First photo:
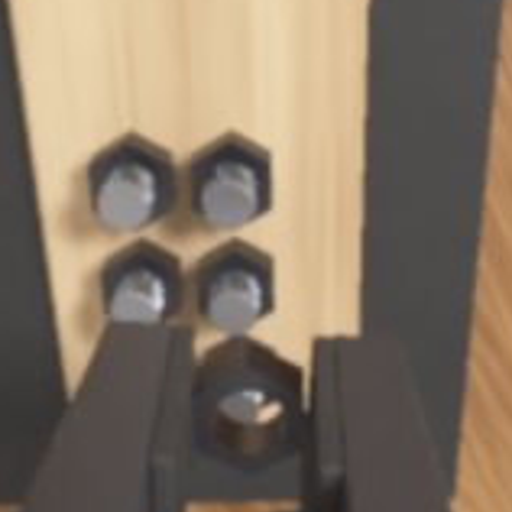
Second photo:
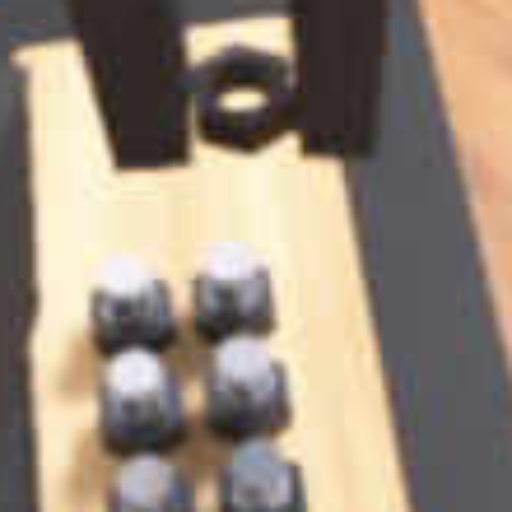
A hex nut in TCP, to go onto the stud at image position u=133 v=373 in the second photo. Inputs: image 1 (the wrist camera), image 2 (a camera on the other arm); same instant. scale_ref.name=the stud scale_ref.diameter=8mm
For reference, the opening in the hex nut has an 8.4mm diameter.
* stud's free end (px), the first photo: (134, 316)
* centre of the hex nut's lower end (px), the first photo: (250, 393)
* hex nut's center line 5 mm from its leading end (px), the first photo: (249, 415)
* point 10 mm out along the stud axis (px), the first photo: (125, 345)
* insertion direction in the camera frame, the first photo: [-0.01, -0.55, 0.83]
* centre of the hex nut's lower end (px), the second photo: (244, 117)
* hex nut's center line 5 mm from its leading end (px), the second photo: (241, 91)
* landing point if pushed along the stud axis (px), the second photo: (262, 298)
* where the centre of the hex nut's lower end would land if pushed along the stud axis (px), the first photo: (258, 256)
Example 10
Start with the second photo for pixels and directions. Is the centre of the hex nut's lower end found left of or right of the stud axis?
right
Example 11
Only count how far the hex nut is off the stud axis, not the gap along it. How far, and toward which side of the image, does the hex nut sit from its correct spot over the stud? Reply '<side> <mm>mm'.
right 20.3mm
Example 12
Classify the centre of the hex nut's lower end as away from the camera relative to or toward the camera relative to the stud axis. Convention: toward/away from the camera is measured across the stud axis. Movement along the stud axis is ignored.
away
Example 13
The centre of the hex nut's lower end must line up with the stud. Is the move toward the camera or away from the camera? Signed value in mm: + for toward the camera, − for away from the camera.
9.5
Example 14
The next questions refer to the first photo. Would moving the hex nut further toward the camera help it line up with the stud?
No
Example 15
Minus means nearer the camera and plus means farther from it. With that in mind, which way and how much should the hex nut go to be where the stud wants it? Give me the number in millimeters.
+14.1 mm
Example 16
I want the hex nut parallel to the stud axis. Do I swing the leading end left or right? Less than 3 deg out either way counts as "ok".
ok
